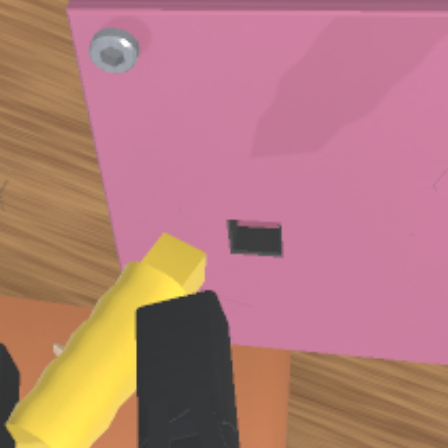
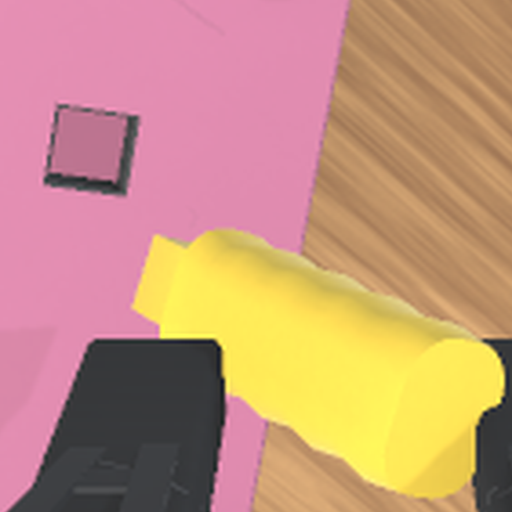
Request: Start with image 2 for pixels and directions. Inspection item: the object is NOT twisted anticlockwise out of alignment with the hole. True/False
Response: True
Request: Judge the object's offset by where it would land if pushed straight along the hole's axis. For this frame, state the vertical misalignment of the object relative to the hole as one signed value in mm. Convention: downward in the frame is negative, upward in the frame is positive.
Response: -9 mm
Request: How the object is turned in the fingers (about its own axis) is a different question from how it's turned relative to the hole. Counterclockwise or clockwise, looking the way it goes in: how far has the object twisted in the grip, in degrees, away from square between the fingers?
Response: clockwise, 21.6 degrees
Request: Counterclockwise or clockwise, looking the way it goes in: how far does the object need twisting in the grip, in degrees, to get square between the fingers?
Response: counterclockwise, 21.6 degrees
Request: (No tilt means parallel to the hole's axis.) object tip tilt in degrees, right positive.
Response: -21.2
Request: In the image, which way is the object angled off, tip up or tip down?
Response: Tip up
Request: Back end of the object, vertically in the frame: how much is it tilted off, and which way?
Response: 2.7°, down
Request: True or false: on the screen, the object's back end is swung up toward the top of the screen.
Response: False
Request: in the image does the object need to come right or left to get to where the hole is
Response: left
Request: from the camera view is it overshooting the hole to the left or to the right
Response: to the right
